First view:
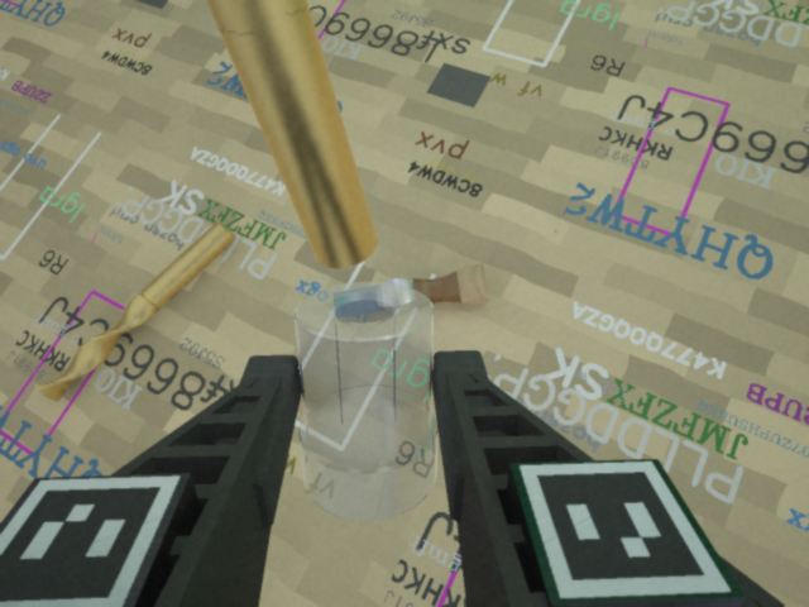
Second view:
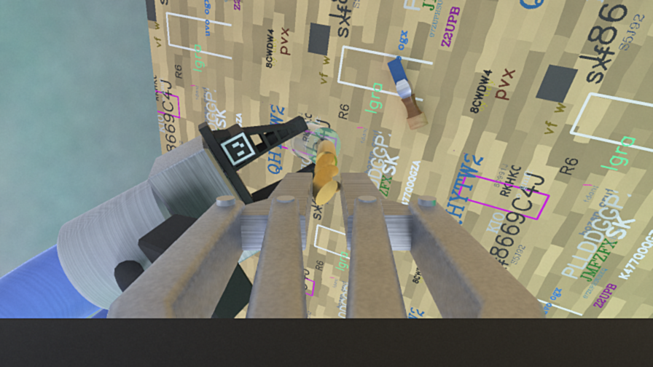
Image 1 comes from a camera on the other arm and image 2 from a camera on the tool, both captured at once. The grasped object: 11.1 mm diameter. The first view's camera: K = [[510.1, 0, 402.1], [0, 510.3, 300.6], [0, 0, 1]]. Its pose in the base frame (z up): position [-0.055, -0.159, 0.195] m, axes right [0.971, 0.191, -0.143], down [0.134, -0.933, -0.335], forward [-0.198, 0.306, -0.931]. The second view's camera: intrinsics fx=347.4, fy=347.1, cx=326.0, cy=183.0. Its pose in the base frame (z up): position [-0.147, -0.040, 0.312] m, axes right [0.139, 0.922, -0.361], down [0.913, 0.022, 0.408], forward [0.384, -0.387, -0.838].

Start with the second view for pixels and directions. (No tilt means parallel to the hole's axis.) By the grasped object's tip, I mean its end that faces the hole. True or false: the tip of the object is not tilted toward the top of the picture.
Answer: False
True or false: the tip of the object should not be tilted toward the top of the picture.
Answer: True
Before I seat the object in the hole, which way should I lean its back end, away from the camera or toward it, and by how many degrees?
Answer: Away from the camera, by 23.3 degrees.
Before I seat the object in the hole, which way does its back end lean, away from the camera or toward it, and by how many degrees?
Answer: Toward the camera, by 23.3 degrees.
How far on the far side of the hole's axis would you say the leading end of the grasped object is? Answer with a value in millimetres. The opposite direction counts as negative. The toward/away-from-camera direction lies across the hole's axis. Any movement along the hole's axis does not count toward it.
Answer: -3.5
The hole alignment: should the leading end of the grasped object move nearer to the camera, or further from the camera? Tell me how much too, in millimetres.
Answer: further, 3.5 mm
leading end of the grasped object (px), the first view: (348, 250)
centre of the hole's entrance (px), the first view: (364, 306)
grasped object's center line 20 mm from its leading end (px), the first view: (310, 146)
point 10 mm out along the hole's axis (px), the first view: (362, 255)
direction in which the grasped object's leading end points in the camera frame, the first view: [0.20, 0.68, 0.71]
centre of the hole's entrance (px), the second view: (323, 146)
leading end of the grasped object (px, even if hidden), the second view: (326, 148)
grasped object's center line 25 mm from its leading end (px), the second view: (326, 155)
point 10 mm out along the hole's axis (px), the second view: (330, 149)
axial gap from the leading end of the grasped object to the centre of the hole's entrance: 11.8 mm
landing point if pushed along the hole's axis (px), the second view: (319, 145)
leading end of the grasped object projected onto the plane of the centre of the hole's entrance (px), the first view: (351, 313)
